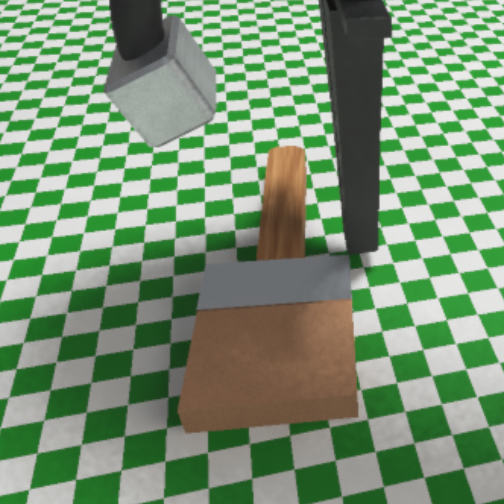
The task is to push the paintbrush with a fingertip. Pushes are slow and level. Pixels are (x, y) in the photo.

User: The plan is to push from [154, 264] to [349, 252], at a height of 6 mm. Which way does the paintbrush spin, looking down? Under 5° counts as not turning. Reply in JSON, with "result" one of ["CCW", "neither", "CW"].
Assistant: {"result": "CW"}
